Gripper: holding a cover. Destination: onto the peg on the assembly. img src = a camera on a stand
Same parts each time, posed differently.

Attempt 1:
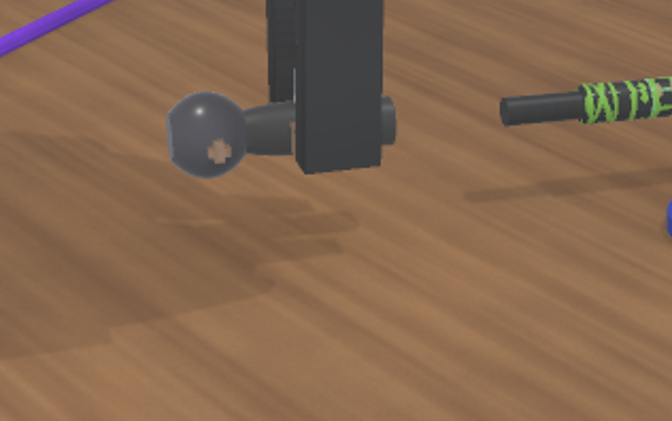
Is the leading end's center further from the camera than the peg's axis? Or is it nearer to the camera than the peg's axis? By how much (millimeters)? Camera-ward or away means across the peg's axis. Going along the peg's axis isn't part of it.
5.7 mm nearer
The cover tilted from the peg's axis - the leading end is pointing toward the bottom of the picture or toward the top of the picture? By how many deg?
1 deg down
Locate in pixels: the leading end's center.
[390, 120]
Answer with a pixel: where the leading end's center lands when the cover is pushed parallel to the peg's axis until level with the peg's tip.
[512, 109]
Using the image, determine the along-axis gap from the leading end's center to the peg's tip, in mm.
27.5

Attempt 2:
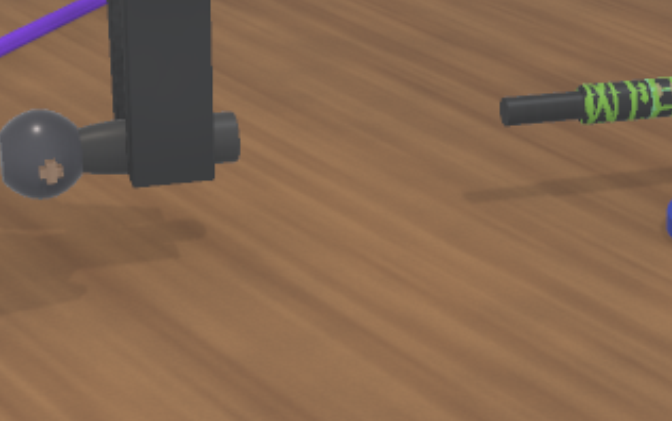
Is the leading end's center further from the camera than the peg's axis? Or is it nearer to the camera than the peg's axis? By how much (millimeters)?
0.0 mm
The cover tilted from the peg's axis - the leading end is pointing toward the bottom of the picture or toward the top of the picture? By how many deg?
0 deg
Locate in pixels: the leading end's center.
[235, 136]
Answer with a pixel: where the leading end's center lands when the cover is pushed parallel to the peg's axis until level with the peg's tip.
[504, 111]
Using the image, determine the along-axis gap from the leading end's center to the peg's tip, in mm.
59.5

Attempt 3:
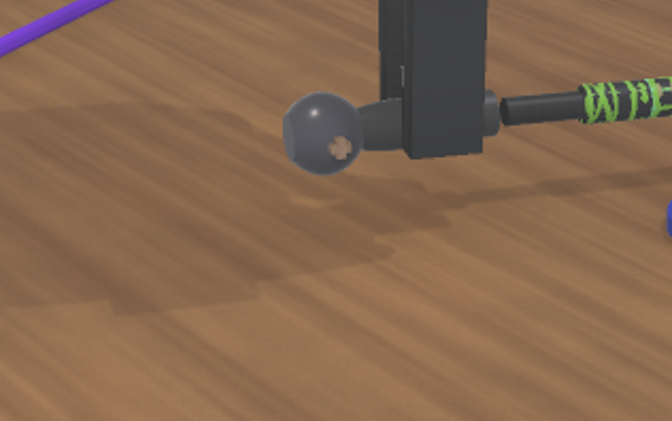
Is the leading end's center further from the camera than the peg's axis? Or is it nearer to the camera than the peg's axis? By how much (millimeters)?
0.1 mm nearer
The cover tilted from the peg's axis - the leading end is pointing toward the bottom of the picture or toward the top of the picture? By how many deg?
2 deg up
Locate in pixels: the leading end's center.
[492, 112]
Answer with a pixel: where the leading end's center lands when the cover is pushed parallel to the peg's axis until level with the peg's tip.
[504, 111]
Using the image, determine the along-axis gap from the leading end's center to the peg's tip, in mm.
2.8

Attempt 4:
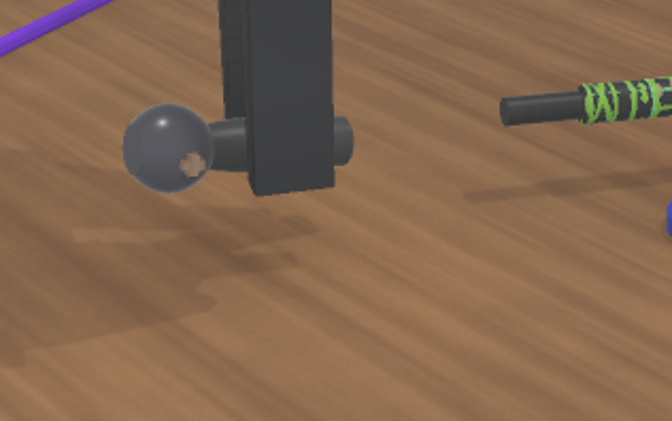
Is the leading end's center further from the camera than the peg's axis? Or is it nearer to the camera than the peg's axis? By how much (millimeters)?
2.9 mm nearer
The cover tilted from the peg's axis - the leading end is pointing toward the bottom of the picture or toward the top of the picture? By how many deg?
3 deg down
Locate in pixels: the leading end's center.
[342, 140]
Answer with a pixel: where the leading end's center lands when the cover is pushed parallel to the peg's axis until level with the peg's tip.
[509, 124]
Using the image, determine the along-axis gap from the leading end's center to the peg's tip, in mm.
37.6

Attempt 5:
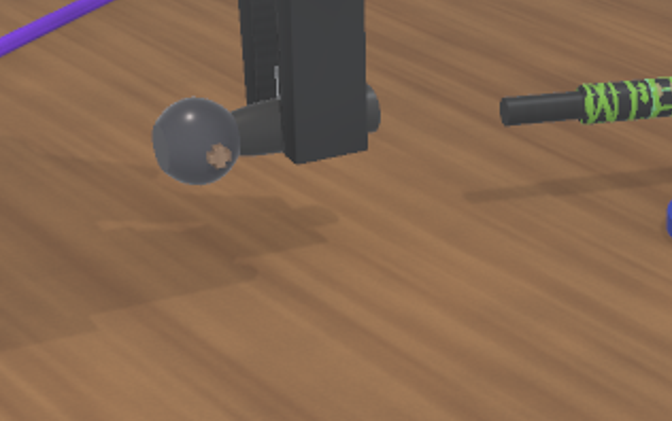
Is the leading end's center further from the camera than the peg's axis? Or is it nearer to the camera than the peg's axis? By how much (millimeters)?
1.8 mm nearer
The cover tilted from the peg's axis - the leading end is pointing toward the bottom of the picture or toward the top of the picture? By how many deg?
6 deg up
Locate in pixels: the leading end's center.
[370, 107]
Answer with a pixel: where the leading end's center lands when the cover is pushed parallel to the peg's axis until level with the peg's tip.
[505, 95]
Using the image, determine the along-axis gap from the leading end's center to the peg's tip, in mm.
30.7

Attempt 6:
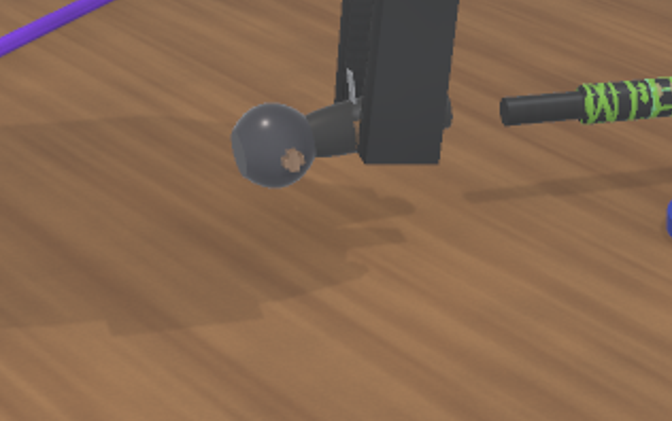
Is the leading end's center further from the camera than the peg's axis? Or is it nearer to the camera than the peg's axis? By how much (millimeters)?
1.2 mm nearer
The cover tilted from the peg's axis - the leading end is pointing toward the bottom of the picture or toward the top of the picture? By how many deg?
8 deg up
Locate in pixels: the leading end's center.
[443, 104]
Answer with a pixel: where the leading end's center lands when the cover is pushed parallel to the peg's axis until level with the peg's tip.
[504, 99]
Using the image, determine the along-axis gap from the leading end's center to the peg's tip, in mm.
14.3

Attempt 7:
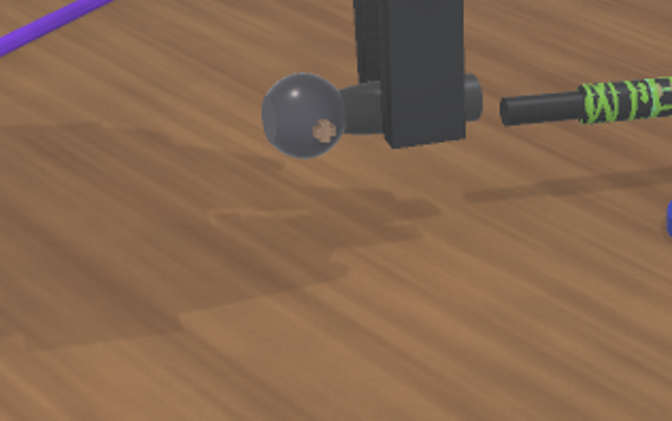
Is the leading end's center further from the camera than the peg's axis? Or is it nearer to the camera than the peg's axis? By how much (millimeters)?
4.5 mm nearer
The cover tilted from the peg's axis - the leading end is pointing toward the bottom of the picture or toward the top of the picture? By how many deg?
1 deg up
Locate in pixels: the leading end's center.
[473, 96]
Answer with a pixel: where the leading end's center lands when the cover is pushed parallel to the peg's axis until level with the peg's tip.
[508, 93]
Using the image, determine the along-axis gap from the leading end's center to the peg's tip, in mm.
8.1
